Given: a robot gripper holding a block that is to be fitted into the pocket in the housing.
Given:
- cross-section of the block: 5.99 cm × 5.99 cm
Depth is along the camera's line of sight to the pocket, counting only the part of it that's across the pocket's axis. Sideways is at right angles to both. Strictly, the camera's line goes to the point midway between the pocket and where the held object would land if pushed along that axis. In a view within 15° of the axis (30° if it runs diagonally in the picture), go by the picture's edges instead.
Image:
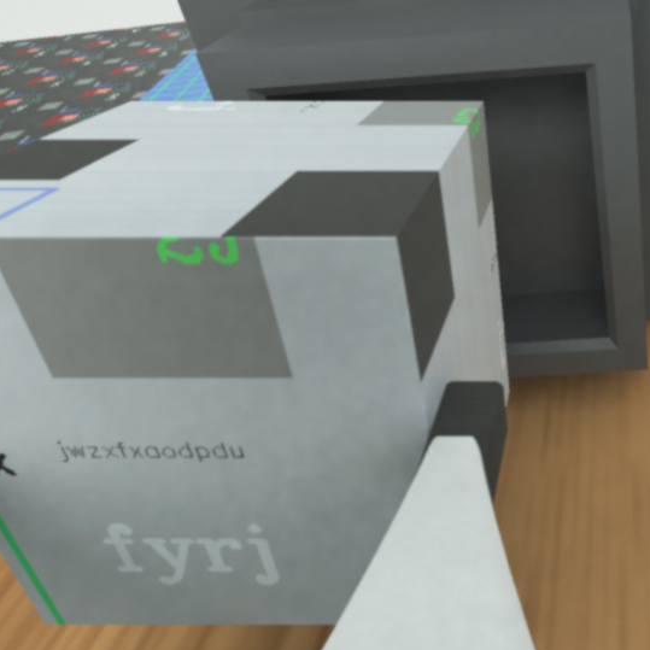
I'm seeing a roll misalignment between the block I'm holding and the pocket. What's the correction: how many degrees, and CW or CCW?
4° CCW
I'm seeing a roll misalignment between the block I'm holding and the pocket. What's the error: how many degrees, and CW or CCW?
4° CW
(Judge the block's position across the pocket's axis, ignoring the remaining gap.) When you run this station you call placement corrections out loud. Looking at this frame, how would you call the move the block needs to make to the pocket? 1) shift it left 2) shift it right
2
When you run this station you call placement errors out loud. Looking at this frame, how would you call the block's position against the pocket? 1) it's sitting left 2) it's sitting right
1
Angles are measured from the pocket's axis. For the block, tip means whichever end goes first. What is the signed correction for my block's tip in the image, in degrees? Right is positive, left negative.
-3°
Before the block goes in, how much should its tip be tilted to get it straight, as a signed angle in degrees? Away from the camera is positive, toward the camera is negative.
-4°
